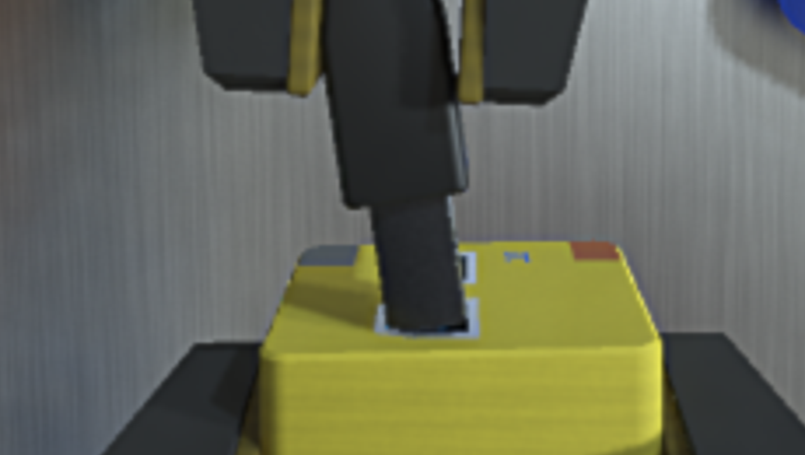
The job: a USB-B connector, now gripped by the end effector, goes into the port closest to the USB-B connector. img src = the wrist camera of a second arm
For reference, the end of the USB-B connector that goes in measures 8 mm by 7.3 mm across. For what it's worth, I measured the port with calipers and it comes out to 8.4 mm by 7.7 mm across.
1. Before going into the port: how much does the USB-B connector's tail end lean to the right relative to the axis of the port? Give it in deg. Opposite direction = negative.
-8

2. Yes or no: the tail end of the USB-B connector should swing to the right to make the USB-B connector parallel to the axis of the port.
yes

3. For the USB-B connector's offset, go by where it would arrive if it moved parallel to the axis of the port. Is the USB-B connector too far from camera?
No

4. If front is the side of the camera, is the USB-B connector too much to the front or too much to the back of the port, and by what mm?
Too much to the front, 1.5 mm.

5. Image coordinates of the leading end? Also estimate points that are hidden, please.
(427, 314)

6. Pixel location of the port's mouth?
(427, 318)

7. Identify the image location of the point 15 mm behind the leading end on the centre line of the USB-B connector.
(404, 156)

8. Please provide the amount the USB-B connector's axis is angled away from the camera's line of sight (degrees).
71

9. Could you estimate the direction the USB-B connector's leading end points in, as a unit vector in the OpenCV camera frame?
[0.14, 0.99, 0.04]

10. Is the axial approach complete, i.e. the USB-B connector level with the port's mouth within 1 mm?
yes

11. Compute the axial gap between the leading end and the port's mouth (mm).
0.9

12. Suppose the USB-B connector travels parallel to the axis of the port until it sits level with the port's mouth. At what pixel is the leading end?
(427, 323)

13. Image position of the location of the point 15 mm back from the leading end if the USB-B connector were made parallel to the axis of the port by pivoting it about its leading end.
(425, 155)

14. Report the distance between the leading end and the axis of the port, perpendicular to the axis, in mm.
1.5

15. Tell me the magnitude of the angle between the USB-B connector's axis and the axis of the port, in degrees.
8
